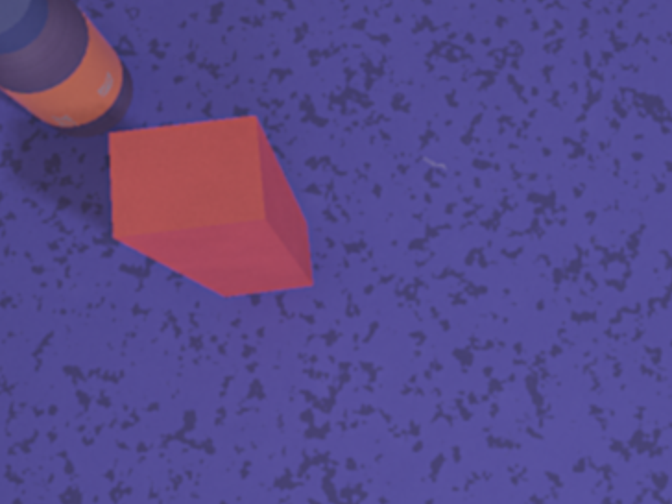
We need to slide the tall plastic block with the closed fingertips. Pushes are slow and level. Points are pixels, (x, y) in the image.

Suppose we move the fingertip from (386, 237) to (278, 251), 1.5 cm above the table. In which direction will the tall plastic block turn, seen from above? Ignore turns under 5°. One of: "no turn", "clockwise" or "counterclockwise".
no turn
